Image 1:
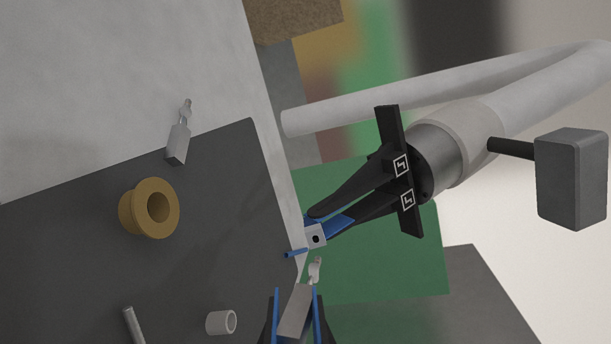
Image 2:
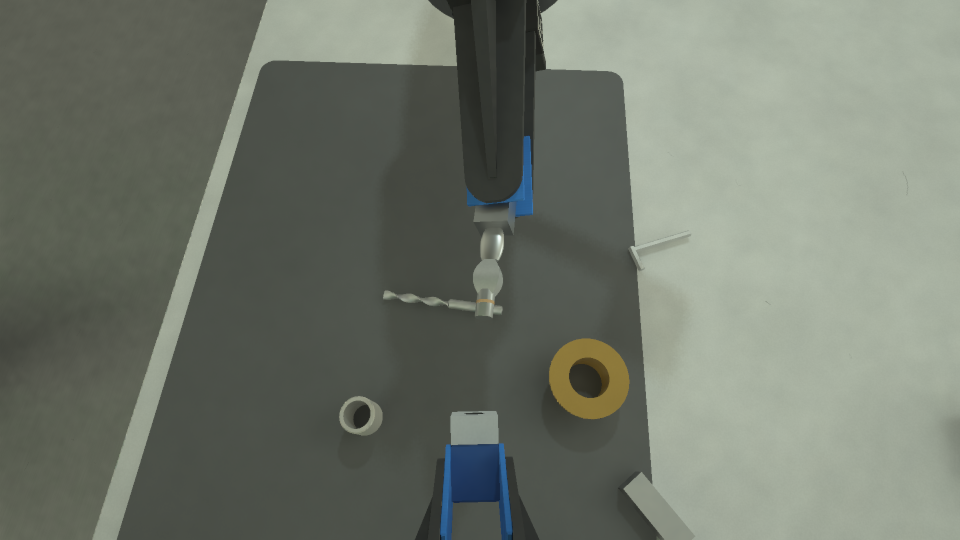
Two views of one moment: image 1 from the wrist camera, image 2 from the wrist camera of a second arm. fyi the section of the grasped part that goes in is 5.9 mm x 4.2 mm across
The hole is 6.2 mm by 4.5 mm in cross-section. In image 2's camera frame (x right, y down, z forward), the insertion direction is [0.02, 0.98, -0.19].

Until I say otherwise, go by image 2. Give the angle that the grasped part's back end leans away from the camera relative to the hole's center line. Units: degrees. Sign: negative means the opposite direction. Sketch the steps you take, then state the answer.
If it were straight, the grasped part would be seen about 95° from end-on
It's seen about 109° from end-on
Its back end leans 109 - 95 = 14° farther from the camera, so its tip points closer to the camera
=> 14
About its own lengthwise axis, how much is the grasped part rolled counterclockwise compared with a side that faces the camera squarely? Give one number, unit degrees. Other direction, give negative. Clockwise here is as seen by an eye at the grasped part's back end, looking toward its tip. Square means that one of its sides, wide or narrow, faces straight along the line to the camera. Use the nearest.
-17
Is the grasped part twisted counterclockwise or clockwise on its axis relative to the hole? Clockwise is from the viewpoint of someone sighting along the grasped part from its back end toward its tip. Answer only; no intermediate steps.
clockwise
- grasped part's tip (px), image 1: (318, 259)
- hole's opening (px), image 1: (315, 239)
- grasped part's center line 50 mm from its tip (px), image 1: (297, 318)
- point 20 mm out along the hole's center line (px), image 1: (318, 255)
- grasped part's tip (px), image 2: (483, 317)
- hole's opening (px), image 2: (474, 413)
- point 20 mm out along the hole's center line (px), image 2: (473, 347)
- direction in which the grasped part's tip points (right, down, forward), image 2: [-0.11, 0.90, -0.41]
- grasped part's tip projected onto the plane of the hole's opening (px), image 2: (485, 413)
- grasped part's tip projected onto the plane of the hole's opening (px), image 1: (314, 234)
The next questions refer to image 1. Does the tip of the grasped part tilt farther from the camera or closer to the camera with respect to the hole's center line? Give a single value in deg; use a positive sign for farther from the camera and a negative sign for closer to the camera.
6
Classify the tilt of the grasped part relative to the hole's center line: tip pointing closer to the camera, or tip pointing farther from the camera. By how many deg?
farther, 6°
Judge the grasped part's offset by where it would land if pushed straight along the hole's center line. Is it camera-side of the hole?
Yes.
